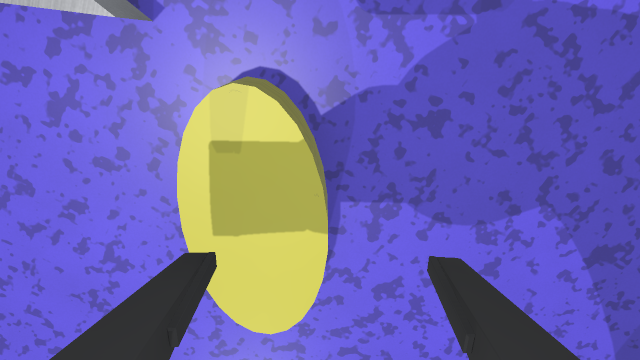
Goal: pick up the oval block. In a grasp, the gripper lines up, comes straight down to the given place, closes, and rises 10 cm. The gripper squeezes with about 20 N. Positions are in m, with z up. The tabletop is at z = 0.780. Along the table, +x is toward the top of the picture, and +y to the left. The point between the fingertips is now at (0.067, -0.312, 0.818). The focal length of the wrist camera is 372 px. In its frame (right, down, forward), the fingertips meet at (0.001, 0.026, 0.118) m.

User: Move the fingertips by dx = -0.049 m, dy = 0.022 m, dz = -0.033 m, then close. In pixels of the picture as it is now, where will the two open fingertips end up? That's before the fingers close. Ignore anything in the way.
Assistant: (198, 311) and (348, 314)

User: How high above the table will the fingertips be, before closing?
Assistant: 0.005 m

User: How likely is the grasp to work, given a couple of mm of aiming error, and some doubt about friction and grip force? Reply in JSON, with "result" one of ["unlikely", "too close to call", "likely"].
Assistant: {"result": "unlikely"}

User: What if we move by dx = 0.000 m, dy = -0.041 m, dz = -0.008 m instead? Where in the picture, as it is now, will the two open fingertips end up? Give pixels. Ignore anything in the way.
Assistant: (343, 246) and (543, 250)

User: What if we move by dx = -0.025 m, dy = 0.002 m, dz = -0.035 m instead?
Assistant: (239, 264) and (395, 267)

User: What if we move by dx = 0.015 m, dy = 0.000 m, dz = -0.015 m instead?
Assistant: (224, 196) and (421, 200)

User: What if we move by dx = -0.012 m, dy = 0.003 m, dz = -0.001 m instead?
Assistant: (213, 289) and (415, 293)

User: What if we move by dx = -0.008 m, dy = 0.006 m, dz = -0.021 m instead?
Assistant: (218, 245) and (395, 249)

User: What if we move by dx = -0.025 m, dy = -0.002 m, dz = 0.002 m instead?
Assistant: (226, 327) and (426, 331)
